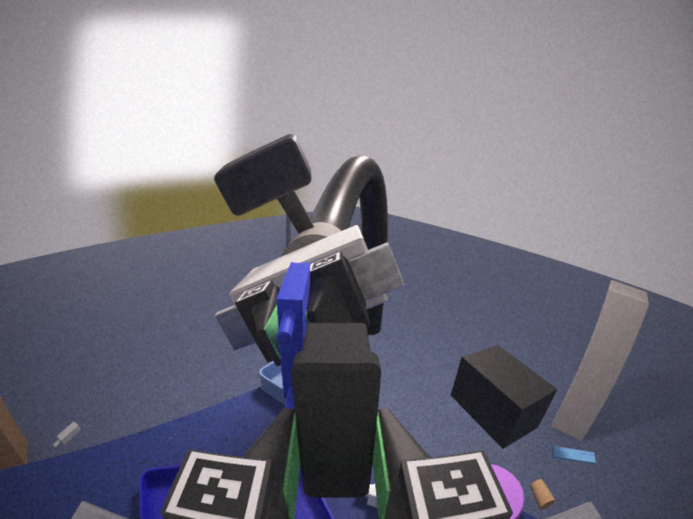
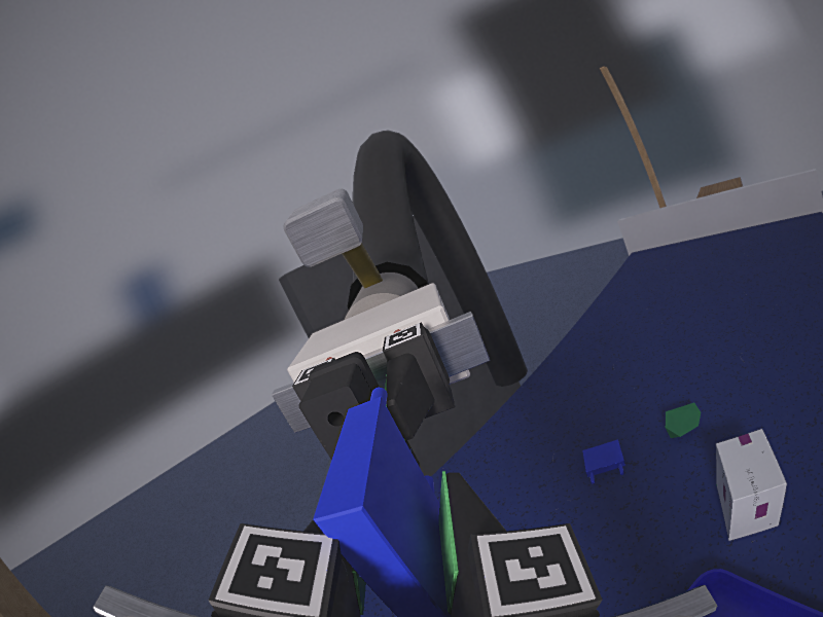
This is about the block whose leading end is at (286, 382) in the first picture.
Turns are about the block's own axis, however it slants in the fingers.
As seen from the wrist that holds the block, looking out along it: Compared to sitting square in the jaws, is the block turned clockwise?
No
